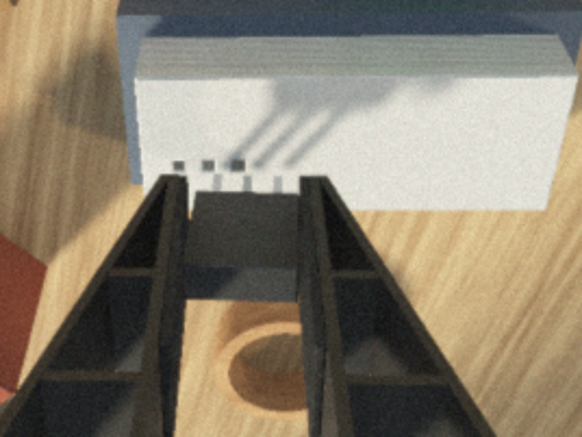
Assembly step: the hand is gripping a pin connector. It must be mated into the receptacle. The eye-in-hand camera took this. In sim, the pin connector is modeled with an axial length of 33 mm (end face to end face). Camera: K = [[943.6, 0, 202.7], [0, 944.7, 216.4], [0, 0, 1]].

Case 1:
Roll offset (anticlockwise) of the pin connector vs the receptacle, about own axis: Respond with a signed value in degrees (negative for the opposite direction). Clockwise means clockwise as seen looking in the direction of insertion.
0
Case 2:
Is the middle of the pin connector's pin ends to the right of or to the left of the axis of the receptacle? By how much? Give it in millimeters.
right, 6.7 mm
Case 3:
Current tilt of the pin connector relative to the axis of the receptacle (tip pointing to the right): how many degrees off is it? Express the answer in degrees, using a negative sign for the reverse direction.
2
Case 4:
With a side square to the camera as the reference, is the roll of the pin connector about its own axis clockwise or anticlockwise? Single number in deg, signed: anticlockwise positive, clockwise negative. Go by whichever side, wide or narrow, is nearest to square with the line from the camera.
3
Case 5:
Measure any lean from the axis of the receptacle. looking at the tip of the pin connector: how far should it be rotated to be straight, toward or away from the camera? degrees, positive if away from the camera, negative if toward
-9°
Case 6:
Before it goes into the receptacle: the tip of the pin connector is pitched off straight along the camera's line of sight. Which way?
Away from the lens
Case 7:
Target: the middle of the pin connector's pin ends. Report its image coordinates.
(247, 178)
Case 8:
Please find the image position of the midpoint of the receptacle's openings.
(208, 166)
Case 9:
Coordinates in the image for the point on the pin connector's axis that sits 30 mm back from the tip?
(241, 273)
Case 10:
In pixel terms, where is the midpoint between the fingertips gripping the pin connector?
(243, 218)
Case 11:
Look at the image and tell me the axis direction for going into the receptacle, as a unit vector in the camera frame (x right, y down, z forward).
[0.04, -0.62, 0.79]
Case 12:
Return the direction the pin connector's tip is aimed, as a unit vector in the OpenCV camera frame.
[0.07, -0.49, 0.87]
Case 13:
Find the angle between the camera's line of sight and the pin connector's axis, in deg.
27°
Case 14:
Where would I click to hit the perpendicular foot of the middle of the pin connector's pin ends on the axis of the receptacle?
(208, 171)
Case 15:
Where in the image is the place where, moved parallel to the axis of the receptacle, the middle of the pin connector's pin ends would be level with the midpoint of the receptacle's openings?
(247, 173)
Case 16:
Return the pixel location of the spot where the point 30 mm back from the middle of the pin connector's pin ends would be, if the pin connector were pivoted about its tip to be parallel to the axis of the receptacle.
(248, 299)
